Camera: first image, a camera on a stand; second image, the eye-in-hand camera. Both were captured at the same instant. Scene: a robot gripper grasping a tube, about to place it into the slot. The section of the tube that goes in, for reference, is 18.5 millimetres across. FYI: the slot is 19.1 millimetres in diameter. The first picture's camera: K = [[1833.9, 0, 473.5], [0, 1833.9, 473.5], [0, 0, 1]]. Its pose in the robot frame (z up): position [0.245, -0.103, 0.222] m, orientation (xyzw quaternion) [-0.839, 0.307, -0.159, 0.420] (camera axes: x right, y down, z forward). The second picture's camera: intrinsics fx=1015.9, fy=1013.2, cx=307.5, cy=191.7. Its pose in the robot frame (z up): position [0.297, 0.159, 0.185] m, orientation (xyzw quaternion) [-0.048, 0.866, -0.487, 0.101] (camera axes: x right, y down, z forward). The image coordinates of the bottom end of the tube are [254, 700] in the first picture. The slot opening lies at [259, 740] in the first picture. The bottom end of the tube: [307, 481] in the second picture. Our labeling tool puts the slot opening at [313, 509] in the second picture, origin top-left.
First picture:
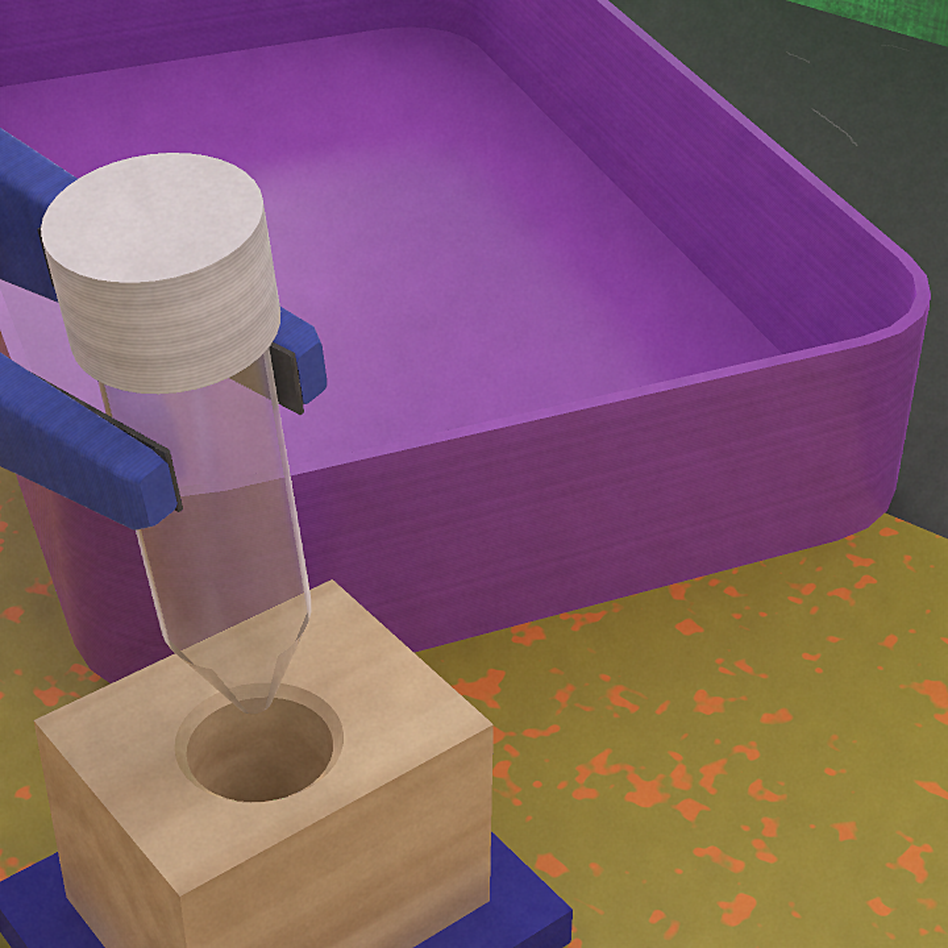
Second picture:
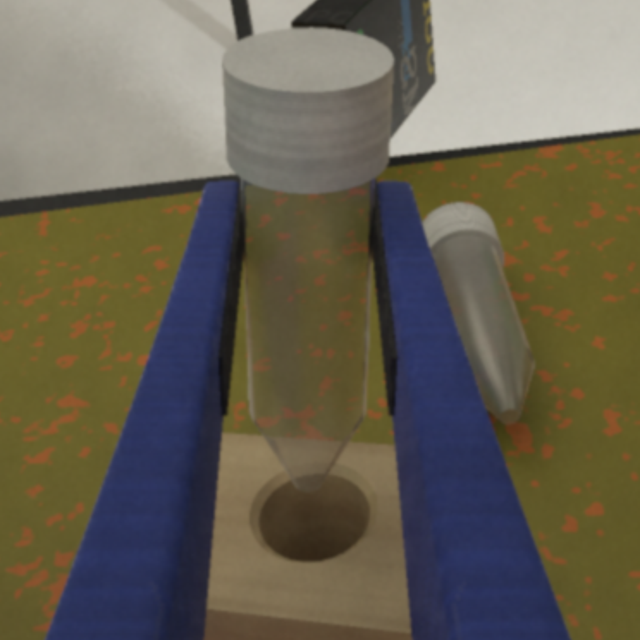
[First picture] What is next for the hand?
Tilt the tube's back end 4.6° right and 5.9° away from the camera, pivoting on its tip. Then guide it straight in.
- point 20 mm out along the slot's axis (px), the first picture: [249, 624]
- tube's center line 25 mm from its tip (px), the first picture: [225, 564]
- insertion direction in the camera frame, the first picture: [-0.01, 0.80, 0.60]
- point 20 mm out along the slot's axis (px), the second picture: [297, 422]
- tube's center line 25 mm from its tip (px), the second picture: [307, 362]
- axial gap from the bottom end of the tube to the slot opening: 7.0 mm
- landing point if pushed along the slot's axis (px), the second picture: [313, 511]
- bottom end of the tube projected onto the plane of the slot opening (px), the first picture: [257, 739]
